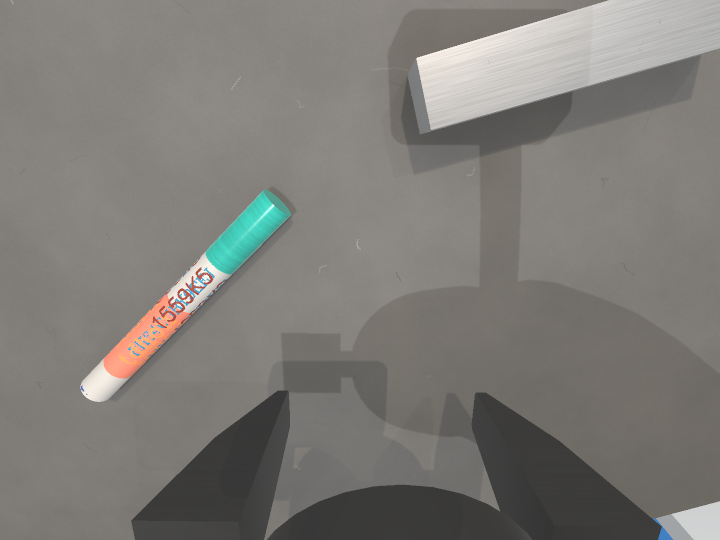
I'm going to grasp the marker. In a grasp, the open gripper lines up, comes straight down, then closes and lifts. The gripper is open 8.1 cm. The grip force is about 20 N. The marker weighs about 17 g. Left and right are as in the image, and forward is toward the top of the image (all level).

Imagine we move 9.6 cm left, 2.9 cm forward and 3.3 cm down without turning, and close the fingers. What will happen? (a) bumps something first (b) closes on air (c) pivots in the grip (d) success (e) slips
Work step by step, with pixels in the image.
Open fingertips: (107, 316) and (268, 318)
Their height above the table: 0.6 cm
Way in: clear.
The fingers overlap it by 1.1 cm from their tips.
Width at the pads: 3.5 cm
Once gripped, the pads press on it head-on.
Weight: about 17 g
Center of mass: (181, 302), 1.3 cm horizontally from the middle of where it's gripped
The pads can hold that.
Answer: d
